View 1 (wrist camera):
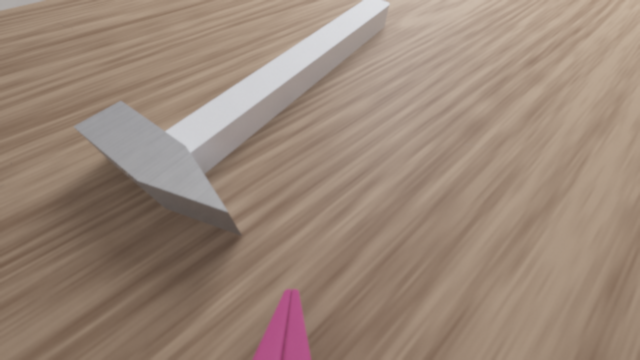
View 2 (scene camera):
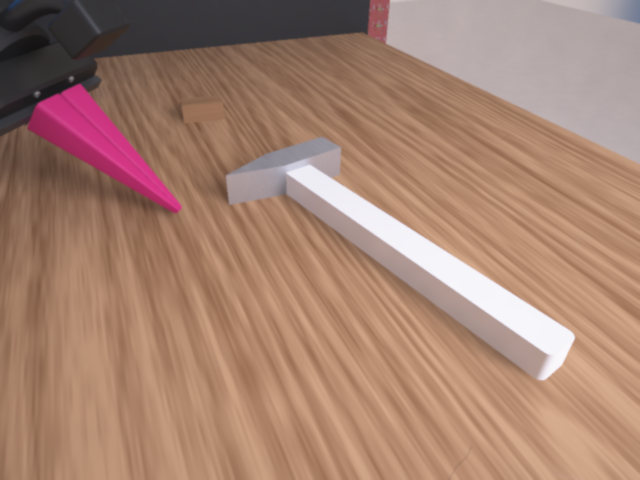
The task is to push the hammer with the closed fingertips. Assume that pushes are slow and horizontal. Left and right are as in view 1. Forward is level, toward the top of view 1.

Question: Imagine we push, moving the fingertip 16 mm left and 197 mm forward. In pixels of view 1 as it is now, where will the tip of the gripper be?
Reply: (288, 52)

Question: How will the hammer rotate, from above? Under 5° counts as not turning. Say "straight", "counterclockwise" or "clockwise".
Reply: counterclockwise

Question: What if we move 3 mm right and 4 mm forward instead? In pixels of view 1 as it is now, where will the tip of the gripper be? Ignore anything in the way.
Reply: (298, 282)
